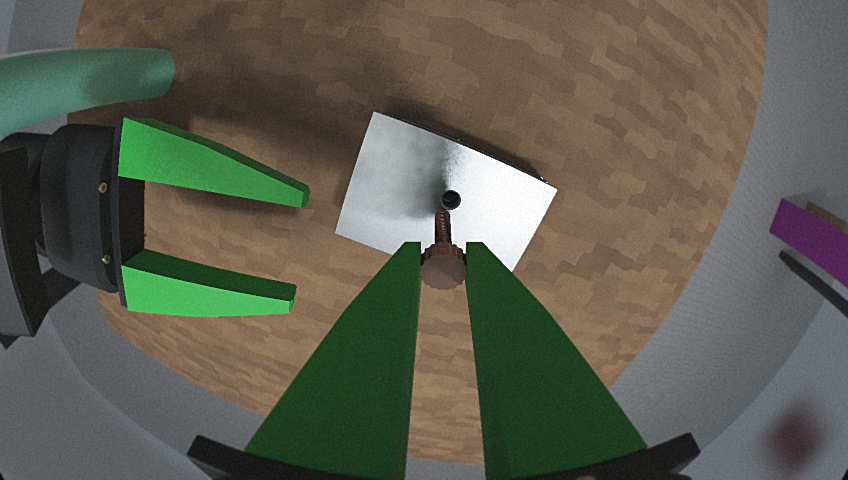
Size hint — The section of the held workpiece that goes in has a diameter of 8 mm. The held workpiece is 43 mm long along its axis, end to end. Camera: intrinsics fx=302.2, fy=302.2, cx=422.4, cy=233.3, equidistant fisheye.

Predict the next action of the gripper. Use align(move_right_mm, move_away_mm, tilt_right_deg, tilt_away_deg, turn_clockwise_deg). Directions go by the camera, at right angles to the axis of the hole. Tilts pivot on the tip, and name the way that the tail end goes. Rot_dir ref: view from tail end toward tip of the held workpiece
align(4.9, -6.2, 1, -10, 0)
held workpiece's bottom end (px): (442, 216)
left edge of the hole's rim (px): (442, 200)
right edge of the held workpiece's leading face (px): (450, 215)
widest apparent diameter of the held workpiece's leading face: 15 px
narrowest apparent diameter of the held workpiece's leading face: 13 px
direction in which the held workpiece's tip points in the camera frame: [0.04, -0.56, 0.83]
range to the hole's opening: 15.8 cm
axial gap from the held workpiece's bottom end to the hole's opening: 6.2 mm
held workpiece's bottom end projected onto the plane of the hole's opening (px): (442, 212)
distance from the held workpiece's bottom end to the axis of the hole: 7.9 mm
